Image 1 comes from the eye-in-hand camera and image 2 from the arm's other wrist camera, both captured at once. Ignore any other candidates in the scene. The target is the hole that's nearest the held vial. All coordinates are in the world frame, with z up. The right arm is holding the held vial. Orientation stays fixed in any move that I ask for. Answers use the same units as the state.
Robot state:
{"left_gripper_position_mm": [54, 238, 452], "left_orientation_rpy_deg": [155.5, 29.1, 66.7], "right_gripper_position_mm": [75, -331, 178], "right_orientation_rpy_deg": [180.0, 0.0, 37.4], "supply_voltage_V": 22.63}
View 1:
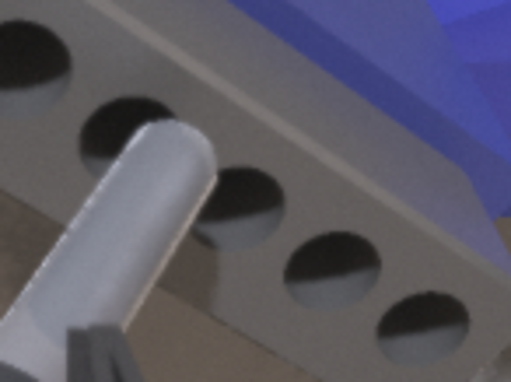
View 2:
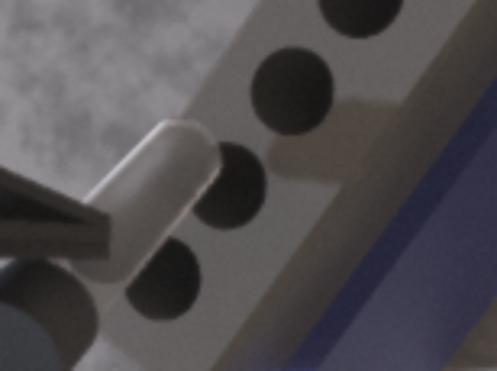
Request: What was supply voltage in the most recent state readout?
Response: 22.63 V
